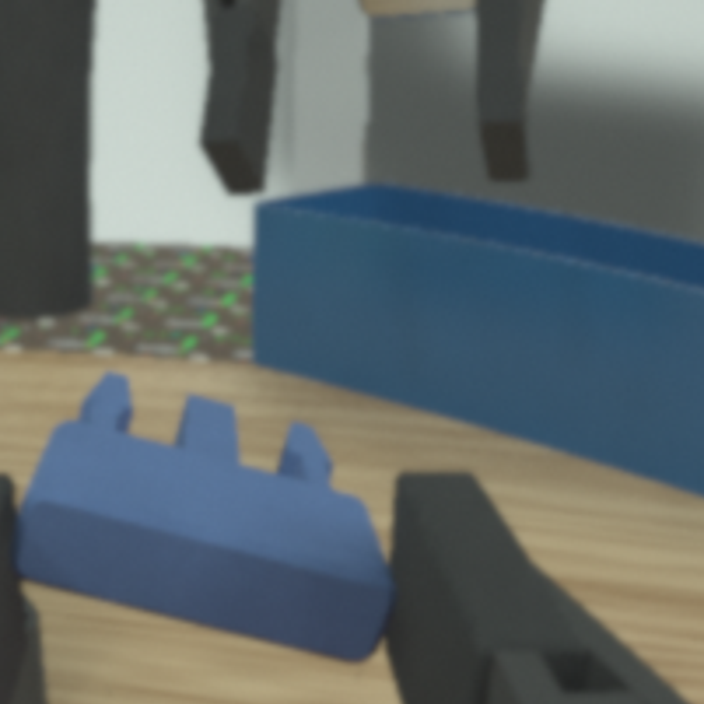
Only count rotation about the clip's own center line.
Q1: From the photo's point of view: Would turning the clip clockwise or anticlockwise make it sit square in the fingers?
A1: Anticlockwise
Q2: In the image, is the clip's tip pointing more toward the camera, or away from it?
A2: Away
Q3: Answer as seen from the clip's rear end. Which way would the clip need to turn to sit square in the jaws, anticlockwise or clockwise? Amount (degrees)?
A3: Anticlockwise, 16°
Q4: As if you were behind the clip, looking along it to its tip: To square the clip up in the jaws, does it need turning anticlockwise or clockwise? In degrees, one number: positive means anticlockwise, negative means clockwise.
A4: 16
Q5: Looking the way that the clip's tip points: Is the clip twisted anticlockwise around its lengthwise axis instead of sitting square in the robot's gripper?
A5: No
